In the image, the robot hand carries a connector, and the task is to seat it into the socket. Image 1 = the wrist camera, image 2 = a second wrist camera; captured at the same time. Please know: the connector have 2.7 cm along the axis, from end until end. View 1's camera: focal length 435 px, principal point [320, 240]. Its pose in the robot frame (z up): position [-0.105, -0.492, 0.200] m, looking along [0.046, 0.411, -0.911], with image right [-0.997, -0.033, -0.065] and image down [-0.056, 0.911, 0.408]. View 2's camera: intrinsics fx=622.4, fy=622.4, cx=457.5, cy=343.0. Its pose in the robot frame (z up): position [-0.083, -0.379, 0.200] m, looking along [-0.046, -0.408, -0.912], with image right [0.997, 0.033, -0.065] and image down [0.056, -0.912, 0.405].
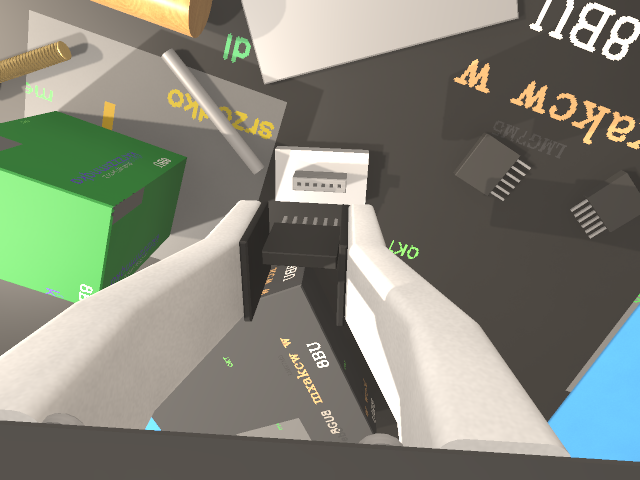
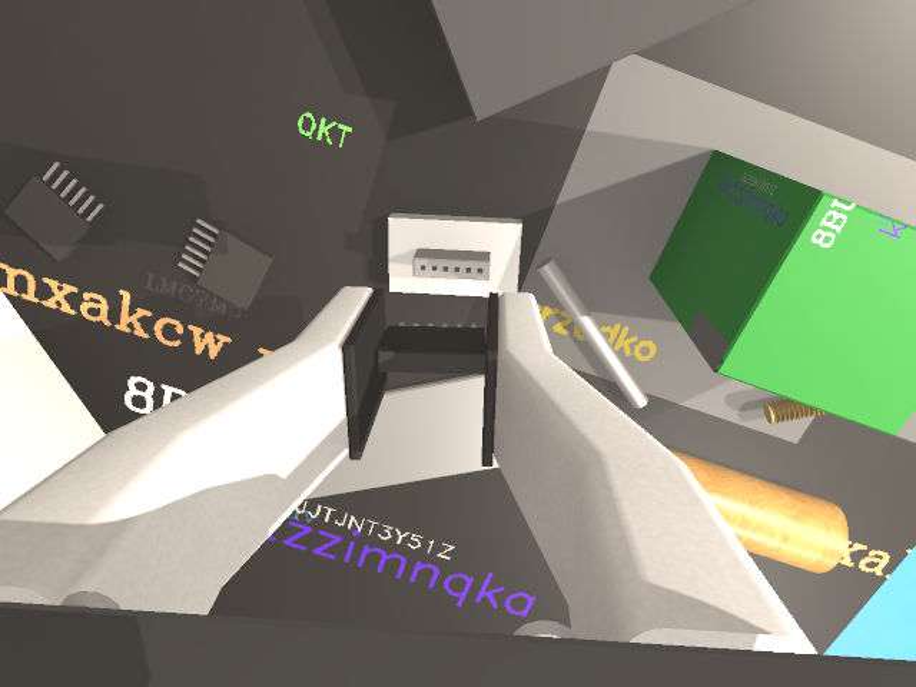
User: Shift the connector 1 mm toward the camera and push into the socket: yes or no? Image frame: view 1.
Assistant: No. That move goes the wrong way. Swing the connector's tail end 6 deg toward the camera, pivoting on its leading end. Shift the connector 1 mm away from the camera. Then guide it straight in.
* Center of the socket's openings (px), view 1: [319, 185]
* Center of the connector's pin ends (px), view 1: [311, 218]
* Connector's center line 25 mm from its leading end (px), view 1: [299, 257]
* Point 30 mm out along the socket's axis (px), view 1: [313, 208]
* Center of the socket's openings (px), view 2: [451, 269]
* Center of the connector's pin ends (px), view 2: [437, 325]
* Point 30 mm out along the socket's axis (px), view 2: [442, 303]
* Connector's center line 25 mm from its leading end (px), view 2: [432, 360]
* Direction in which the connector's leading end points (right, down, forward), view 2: [0.02, -0.31, 0.95]
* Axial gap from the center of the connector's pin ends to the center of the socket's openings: 43 mm
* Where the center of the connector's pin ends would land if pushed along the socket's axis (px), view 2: [451, 272]
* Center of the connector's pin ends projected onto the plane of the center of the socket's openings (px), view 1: [319, 182]

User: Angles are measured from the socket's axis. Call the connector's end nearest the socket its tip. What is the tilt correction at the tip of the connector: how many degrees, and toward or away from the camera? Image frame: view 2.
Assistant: 7° toward the camera

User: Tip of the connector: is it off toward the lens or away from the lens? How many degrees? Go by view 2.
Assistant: Away from the lens, 7°
